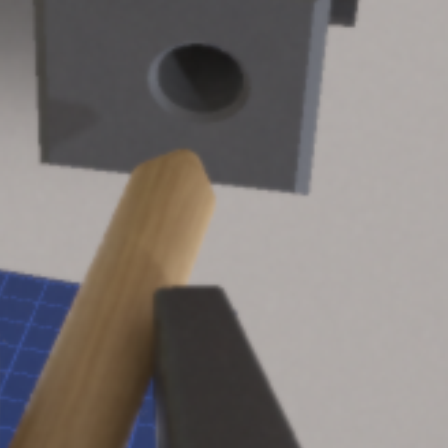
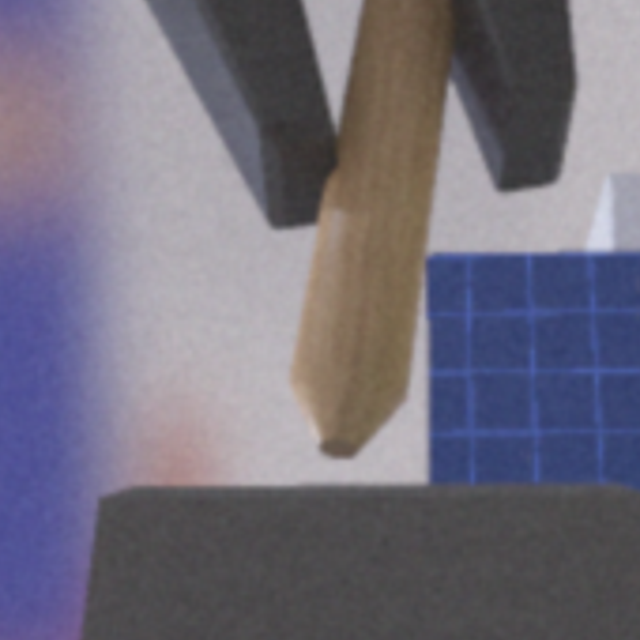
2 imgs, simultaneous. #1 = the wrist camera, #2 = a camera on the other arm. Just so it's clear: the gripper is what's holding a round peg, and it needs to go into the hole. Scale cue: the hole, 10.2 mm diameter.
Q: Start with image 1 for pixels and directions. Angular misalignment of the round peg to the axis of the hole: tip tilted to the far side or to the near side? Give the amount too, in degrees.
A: 1° to the near side

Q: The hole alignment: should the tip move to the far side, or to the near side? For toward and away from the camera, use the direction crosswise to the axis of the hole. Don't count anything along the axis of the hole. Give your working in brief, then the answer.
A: Image 1: tip at [185, 160], hole at [199, 83]
Image 2: tip at [338, 449], hole at [334, 569]
Let g be the gap along the axis, d the offset away from image 1's camera, and s the offset to the right in image 1
s ≈ 0.2 mm
In image 1 it looks 8.7 mm out along the axis: 0.62 g + 0.79 d = 8.7
In image 2 it looks 9.2 mm out along the axis: 0.91 g - 0.4 d - 0.06 s = 9.2
Solving: g = 11.1 mm, d = 2.3 mm
Answer: Near side

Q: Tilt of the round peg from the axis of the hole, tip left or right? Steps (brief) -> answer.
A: Tip at [185, 160]
30 mm back along its center line: [104, 357]
If it were straight, that would be at [144, 364]
The difference has a component of 40.2 px left
At about 10.61 px/mm, that's 40.2 / 10.61 = 3.8 mm
Its tail end leans asin(3.8 / 30) = 7° that way, so its tip points right
Answer: Right
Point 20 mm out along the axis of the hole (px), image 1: [175, 197]
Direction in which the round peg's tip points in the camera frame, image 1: [0.32, -0.57, 0.76]
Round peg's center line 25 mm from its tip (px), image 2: [377, 206]
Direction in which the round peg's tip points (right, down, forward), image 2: [-0.12, 0.83, -0.54]
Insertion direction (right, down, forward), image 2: [0.00, 0.84, -0.54]
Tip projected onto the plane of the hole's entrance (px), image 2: [336, 582]
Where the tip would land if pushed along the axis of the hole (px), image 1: [197, 99]

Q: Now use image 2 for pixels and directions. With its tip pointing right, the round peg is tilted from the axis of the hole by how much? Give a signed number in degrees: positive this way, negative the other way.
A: -7

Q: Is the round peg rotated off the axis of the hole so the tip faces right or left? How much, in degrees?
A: 7° left
